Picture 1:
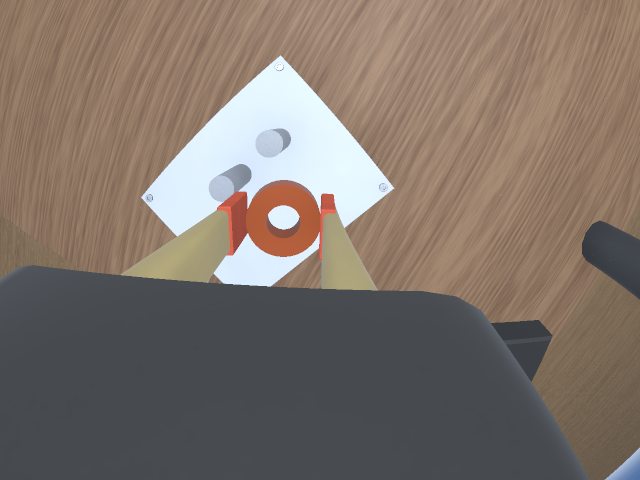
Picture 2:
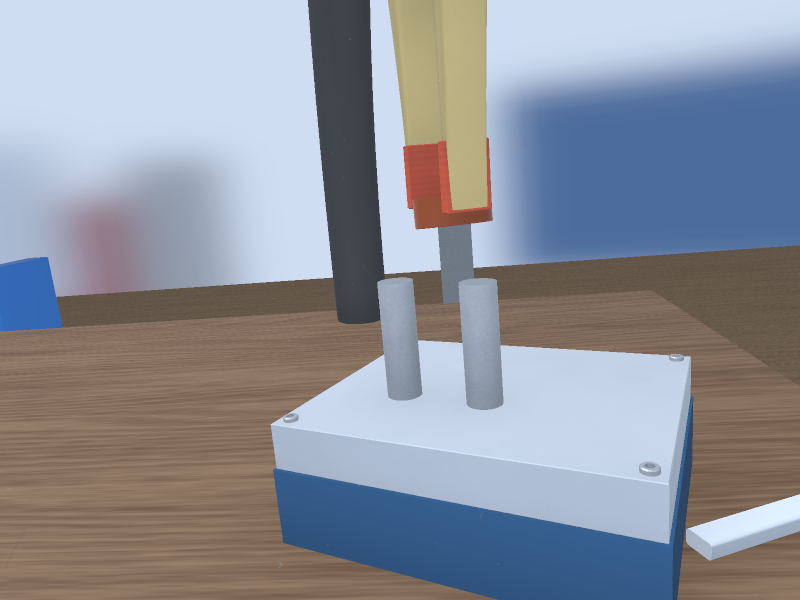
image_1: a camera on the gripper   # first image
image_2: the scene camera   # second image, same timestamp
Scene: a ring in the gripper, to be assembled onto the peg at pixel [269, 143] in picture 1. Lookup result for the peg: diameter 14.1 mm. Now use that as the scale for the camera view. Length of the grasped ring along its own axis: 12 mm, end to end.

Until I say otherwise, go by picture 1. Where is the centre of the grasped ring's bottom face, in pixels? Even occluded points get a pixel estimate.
(283, 214)
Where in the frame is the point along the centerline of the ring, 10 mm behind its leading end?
(283, 220)
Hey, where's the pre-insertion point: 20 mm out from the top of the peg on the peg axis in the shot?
(262, 146)
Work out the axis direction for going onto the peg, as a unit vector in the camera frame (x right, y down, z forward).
[0.00, -0.35, 0.94]
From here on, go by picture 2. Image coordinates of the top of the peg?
(395, 281)
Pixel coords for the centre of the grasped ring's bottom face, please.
(454, 224)
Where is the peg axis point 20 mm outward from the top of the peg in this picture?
(390, 230)
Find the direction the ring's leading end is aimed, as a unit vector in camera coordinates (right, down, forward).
[0.11, 0.99, 0.13]
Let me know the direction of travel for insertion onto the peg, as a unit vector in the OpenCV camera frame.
[0.08, 0.97, 0.21]
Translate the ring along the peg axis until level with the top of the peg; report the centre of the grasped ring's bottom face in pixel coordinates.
(456, 267)
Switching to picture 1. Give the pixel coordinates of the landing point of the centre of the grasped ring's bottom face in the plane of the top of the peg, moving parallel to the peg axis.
(287, 204)
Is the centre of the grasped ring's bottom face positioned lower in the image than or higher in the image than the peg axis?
lower
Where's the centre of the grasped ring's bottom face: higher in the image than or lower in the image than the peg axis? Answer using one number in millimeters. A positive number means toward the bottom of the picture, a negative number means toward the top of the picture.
32
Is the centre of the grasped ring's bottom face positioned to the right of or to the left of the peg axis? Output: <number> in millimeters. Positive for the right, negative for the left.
8
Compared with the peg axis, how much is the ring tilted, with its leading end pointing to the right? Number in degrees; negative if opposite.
-5
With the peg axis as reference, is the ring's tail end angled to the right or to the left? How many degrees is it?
right, 5 degrees
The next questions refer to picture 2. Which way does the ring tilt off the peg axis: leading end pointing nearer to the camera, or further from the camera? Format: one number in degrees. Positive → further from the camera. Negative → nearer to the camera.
-4
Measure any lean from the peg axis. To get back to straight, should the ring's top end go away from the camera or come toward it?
Toward
